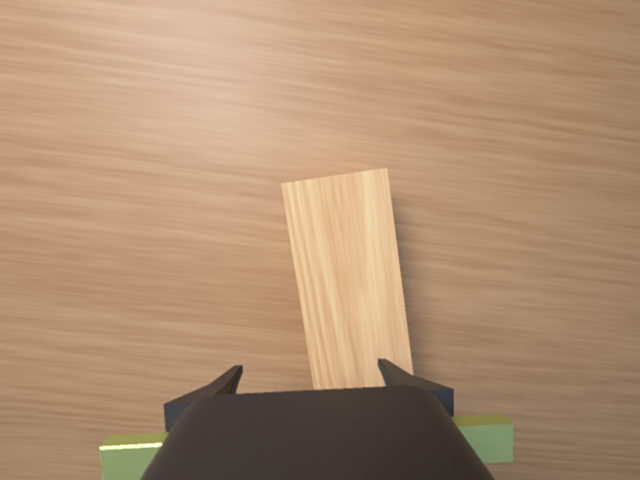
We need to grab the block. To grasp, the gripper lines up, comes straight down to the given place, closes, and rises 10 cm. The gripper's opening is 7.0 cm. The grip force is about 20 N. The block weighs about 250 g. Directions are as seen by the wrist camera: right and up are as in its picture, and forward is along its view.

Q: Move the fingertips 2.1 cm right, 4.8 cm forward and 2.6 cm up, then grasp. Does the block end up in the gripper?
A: Yes.

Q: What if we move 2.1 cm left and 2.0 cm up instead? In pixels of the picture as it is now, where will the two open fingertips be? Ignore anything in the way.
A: [202, 330] and [338, 324]

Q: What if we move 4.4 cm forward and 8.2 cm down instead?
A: [259, 464] and [365, 457]
